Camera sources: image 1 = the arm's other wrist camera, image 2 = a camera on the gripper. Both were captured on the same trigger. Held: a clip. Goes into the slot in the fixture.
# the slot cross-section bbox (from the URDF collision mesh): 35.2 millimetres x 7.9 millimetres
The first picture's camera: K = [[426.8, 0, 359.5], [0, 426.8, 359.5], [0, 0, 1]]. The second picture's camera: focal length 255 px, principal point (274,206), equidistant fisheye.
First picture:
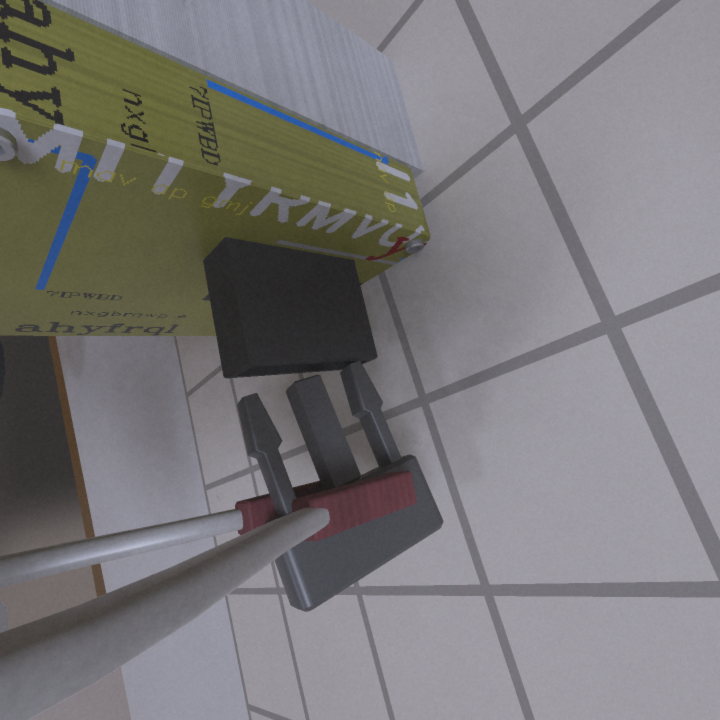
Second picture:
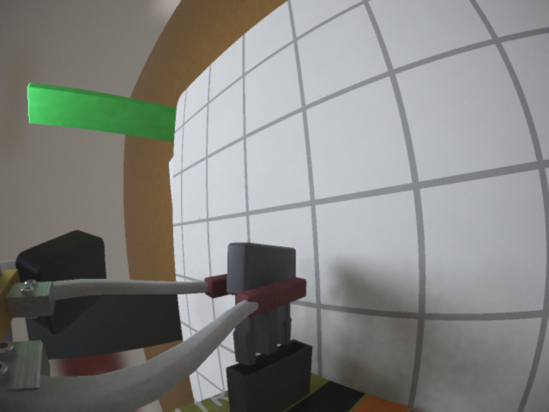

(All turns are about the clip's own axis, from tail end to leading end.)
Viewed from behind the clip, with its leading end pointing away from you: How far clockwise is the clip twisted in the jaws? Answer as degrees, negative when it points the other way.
-14.8
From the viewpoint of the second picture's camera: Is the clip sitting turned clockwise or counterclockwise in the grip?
counterclockwise
